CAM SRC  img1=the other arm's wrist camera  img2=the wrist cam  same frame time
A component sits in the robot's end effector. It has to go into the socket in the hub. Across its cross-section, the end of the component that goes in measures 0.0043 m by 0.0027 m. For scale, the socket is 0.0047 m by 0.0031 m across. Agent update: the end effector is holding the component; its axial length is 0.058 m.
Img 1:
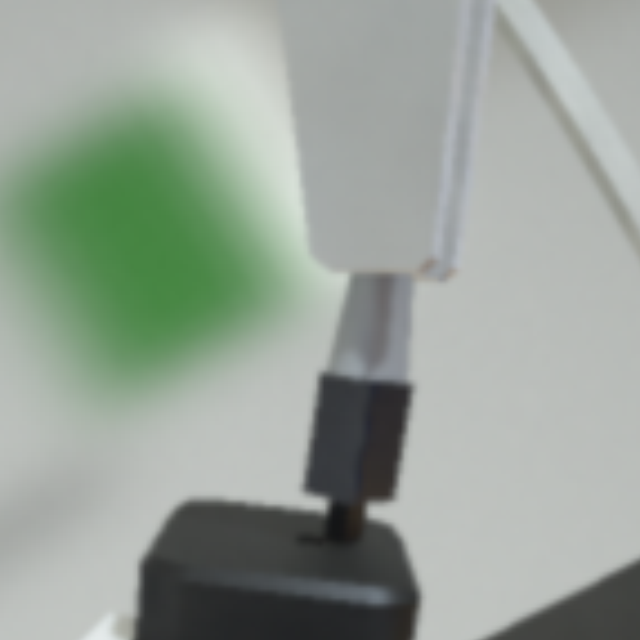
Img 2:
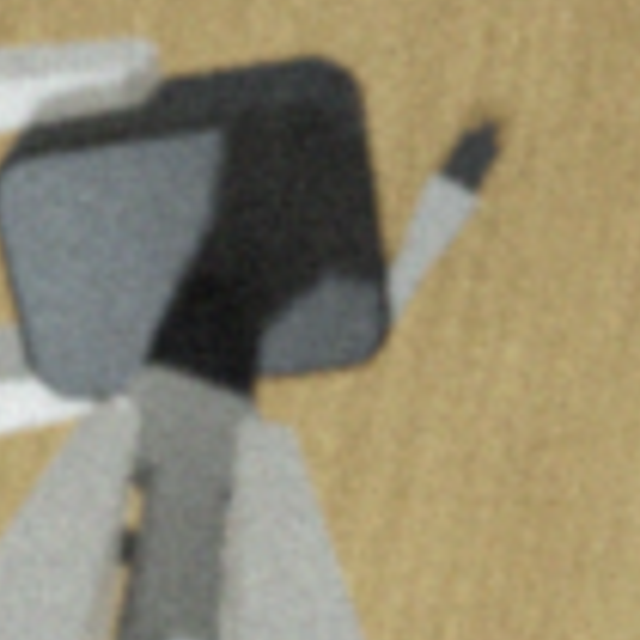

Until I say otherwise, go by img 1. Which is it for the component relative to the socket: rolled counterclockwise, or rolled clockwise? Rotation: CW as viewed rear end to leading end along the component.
clockwise
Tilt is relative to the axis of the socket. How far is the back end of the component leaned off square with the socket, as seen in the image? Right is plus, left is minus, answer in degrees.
2°
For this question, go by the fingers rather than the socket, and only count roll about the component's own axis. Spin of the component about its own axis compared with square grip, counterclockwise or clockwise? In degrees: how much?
Hard to tell from this view: somewhere between 43° clockwise and 9° clockwise. A closer look or another angle would help.
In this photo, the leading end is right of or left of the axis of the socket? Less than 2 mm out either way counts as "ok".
right
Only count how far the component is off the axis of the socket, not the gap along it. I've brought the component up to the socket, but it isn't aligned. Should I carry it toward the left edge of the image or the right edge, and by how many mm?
The left edge, 4 mm
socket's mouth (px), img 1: (310, 539)
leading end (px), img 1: (342, 541)
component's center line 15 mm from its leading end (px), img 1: (362, 411)
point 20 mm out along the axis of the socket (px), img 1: (331, 364)
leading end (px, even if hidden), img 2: (206, 321)
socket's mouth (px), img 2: (198, 288)
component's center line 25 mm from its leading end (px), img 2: (190, 441)
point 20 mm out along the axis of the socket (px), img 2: (180, 373)
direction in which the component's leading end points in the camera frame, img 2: [0.09, -0.55, 0.83]
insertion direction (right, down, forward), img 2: [0.12, -0.52, 0.84]
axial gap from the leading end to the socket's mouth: 0 mm
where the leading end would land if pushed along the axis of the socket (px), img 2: (206, 320)
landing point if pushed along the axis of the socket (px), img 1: (341, 543)
